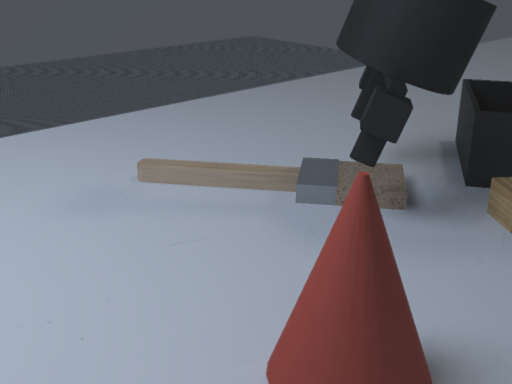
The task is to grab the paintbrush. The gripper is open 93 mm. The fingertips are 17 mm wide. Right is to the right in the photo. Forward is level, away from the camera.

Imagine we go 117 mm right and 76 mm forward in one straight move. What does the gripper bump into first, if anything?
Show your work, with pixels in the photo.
Path of the gripper's tip: (361, 138) to (498, 113)
Height above the table: 37 mm to 37 mm
After 85 mm, a finger hits the tray at (466, 87).
Answer: The tray
